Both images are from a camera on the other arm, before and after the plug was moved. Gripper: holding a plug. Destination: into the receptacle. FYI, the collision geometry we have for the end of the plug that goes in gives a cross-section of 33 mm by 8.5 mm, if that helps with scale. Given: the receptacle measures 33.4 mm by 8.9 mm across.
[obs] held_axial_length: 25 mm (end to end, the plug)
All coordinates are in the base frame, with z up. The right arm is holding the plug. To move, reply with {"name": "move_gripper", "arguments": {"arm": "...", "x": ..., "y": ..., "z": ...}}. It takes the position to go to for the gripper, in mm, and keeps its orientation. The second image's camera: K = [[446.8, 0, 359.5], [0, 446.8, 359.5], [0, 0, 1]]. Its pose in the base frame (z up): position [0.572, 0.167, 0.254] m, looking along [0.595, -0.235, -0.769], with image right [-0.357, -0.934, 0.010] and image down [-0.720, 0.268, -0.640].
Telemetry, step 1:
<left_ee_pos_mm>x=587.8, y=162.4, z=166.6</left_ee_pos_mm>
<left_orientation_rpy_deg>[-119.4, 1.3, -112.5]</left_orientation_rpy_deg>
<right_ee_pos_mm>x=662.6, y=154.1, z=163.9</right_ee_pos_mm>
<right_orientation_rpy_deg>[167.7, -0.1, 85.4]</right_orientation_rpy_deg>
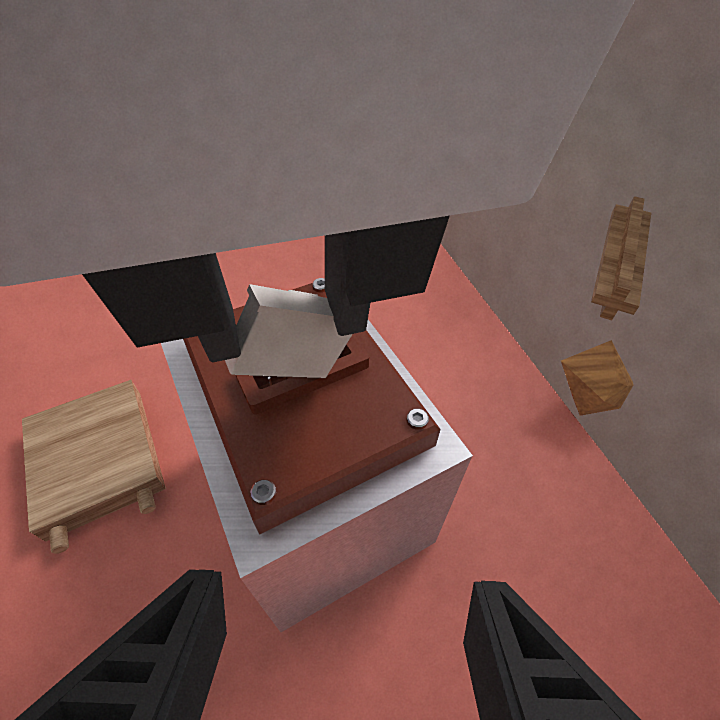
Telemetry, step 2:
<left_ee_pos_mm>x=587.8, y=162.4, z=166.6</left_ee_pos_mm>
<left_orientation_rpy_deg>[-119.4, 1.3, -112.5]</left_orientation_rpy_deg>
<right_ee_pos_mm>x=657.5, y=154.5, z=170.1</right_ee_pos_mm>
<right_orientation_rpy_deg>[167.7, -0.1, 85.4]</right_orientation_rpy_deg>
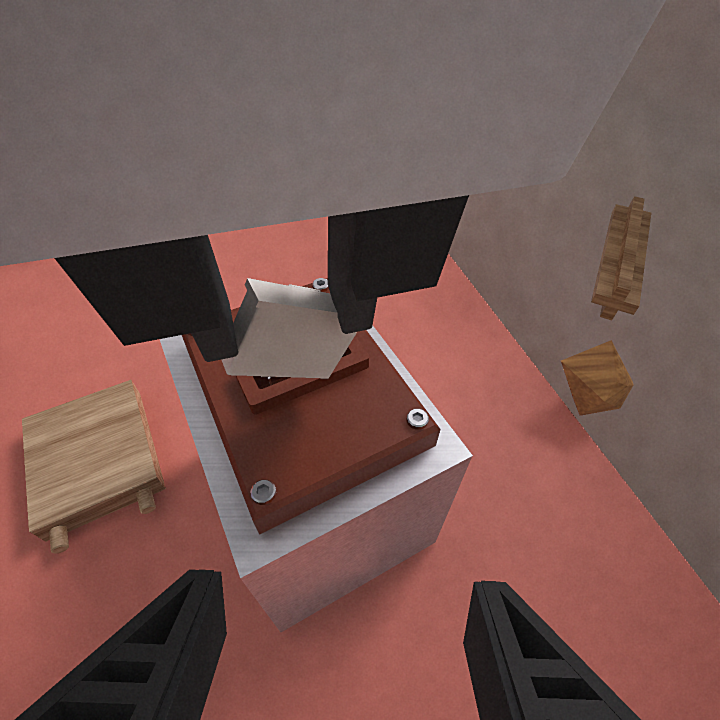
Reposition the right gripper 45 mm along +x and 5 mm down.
{"name": "move_gripper", "arguments": {"arm": "right", "x": 702.5, "y": 154.5, "z": 165.1}}
